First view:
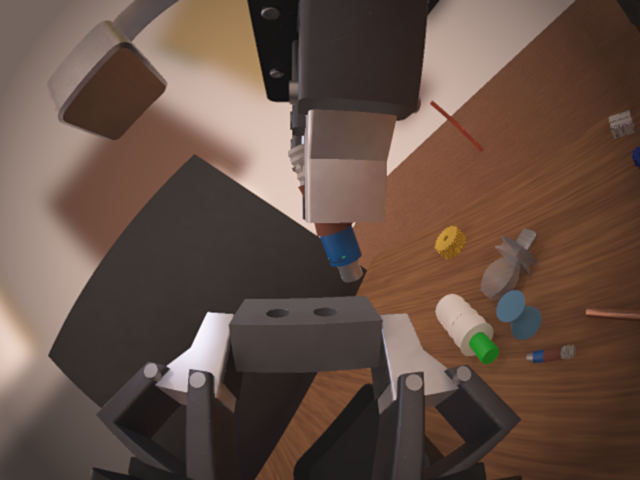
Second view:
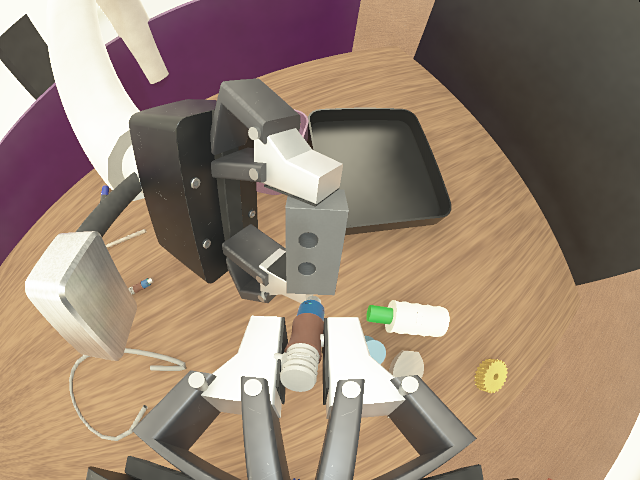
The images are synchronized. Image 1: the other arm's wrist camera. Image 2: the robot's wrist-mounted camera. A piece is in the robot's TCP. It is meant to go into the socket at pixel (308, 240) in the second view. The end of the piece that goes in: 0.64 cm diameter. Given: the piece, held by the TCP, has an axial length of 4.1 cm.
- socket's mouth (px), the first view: x=277, y=312
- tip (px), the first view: x=352, y=276
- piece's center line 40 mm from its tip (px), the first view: x=303, y=147
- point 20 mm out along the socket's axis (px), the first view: x=274, y=245
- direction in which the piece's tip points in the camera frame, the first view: [0.36, 0.90, 0.26]
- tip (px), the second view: x=313, y=302
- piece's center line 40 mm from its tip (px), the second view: x=297, y=379
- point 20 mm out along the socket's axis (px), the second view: x=307, y=281
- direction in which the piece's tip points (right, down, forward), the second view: [0.10, -0.32, 0.94]
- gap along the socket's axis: 10 mm
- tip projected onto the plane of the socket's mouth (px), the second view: x=313, y=284
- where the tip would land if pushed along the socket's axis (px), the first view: x=352, y=306
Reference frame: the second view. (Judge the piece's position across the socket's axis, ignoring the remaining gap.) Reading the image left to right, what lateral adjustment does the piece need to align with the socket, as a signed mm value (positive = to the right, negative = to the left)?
-2 mm
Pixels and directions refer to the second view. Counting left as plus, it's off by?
-2 mm
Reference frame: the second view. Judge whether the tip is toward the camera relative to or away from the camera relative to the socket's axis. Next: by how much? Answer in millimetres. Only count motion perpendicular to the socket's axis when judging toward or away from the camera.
away, 23 mm
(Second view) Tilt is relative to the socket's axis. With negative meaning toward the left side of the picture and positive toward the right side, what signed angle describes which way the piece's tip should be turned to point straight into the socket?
-6°
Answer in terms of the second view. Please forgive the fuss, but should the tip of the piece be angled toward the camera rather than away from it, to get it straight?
Yes
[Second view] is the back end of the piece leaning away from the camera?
no
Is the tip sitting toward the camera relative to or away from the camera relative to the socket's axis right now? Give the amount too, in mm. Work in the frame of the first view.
away, 4 mm
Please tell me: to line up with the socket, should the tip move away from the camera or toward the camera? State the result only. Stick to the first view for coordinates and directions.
toward
